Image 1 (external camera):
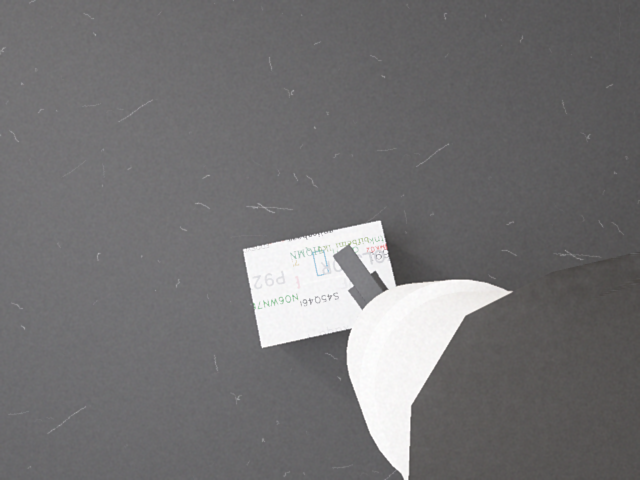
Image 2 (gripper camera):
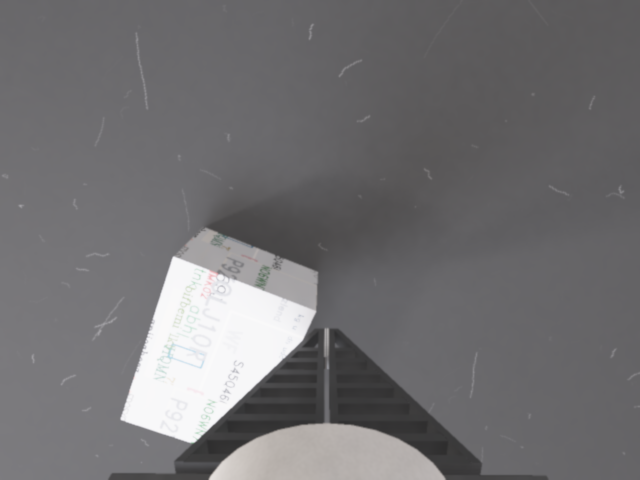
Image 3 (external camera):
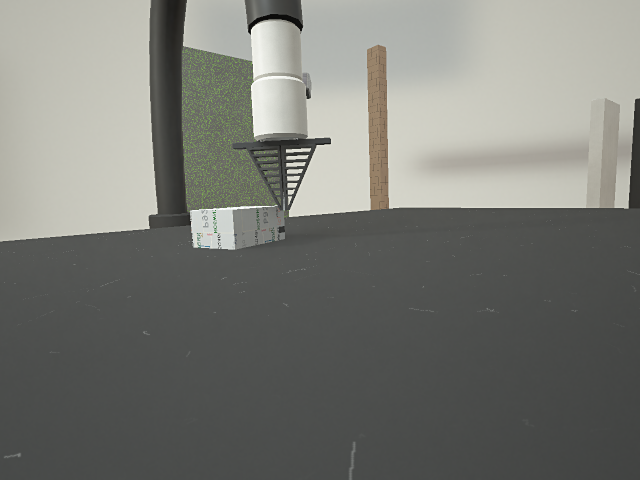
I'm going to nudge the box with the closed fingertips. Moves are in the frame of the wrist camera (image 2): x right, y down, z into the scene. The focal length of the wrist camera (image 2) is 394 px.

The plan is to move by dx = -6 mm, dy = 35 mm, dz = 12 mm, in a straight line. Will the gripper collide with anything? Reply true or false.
false

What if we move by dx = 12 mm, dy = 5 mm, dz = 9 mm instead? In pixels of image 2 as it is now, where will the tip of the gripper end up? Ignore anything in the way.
(354, 340)

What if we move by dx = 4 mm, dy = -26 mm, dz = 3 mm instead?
(337, 269)

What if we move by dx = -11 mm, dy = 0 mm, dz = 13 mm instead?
(301, 326)
